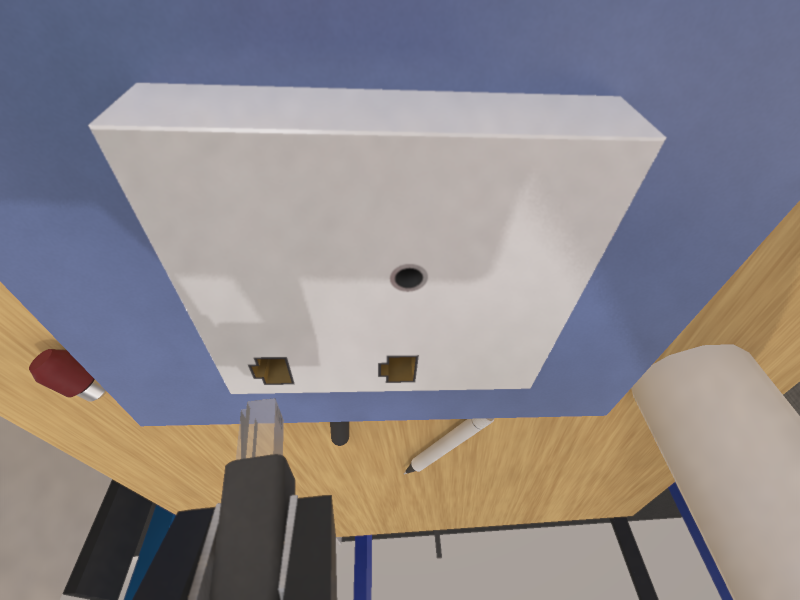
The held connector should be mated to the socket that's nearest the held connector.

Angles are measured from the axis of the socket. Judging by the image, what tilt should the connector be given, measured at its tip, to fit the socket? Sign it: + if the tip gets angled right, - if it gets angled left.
7°
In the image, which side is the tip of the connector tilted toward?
Left
